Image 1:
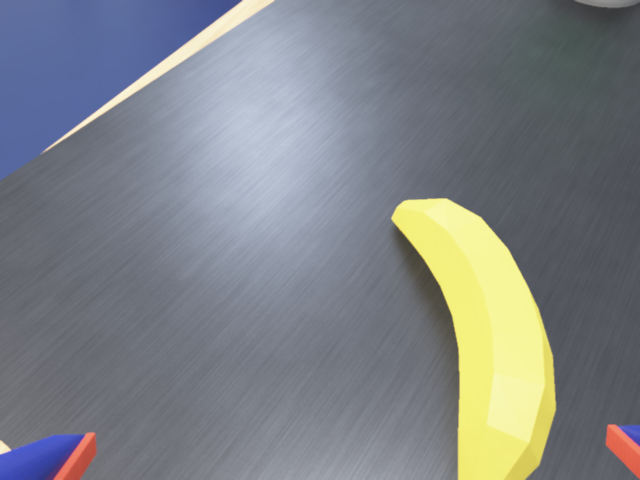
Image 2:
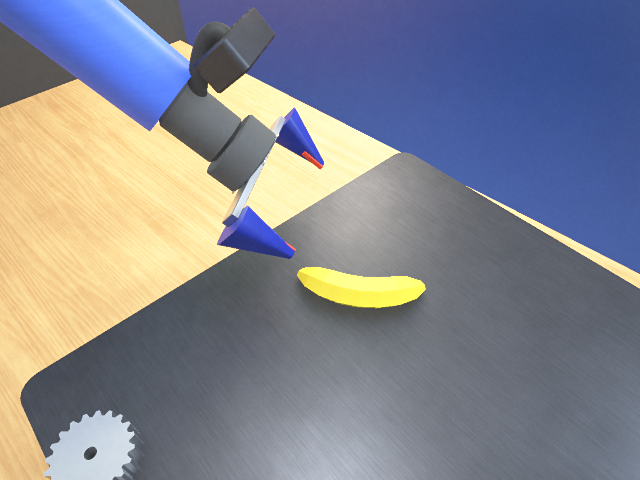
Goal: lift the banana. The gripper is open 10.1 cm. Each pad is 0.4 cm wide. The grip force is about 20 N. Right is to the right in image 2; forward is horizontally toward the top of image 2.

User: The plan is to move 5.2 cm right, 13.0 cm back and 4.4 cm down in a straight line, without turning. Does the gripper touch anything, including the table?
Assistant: Yes
